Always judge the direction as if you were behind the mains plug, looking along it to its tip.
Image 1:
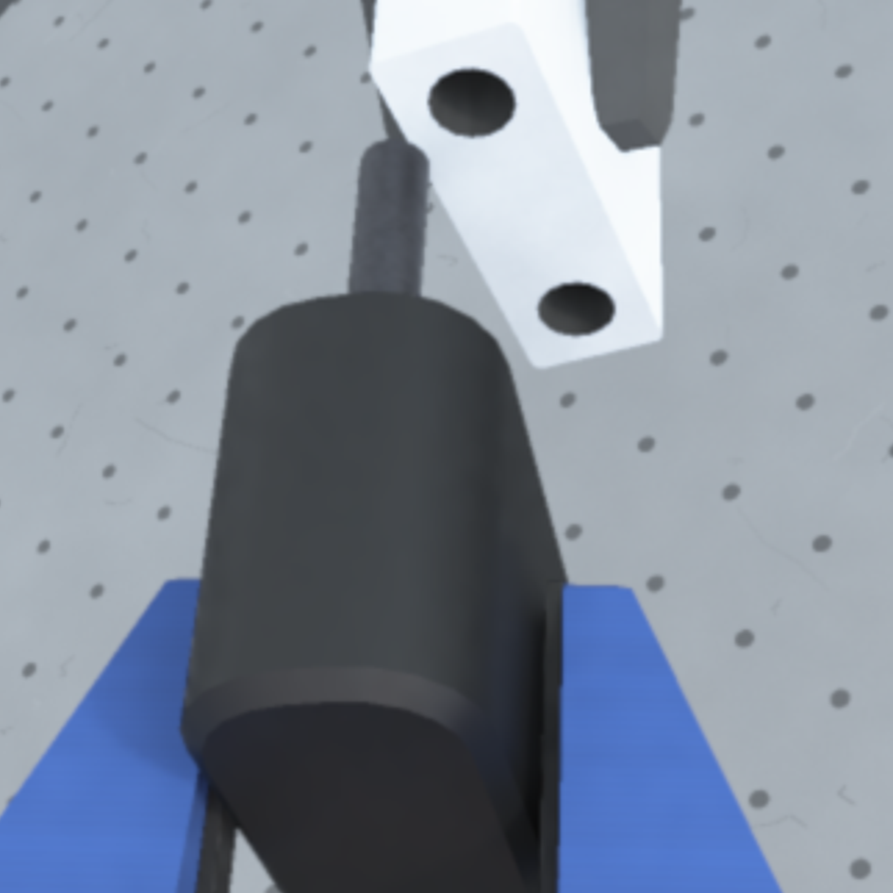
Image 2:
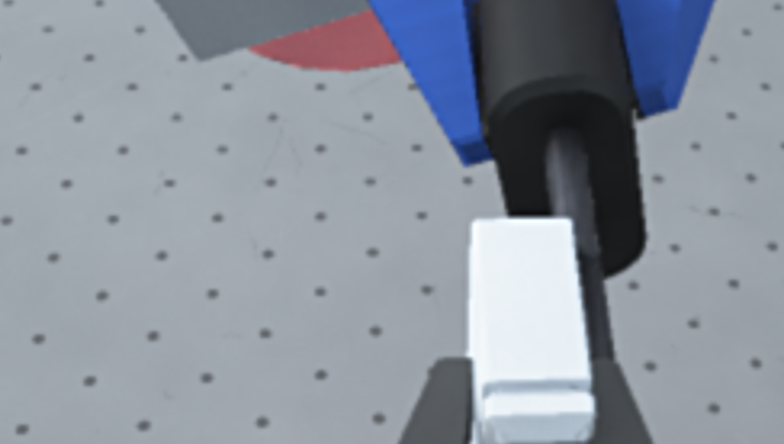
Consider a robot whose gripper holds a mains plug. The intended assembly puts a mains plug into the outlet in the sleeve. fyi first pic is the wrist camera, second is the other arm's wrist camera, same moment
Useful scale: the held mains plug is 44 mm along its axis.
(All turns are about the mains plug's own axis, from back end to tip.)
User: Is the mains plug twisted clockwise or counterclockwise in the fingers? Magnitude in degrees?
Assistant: 10° counterclockwise
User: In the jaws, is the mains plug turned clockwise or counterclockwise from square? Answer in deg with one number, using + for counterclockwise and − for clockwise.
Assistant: 10
